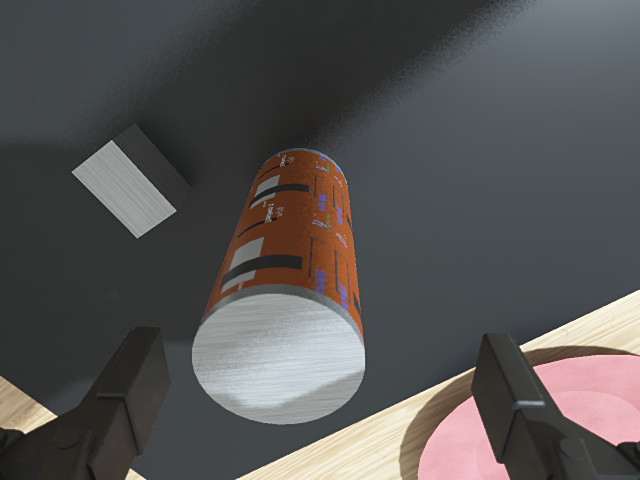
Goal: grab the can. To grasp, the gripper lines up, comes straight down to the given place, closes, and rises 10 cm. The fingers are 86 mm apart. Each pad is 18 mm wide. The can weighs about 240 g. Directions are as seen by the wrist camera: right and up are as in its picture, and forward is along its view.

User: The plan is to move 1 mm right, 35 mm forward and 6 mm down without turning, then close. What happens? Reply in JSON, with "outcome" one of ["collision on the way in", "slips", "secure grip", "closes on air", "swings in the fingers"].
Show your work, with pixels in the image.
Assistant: Open fingertips: (200, 347) and (444, 351)
Their height above the table: 115 mm
Way in: clear.
The fingers overlap it by 19 mm from their tips.
Width at the pads: 54 mm
Once gripped, the pads press on it about 5° from head-on.
Weight: about 240 g
Center of mass: (292, 254), 11 mm horizontally from the middle of where it's gripped
The pads can hold that.
Answer: {"outcome": "secure grip"}
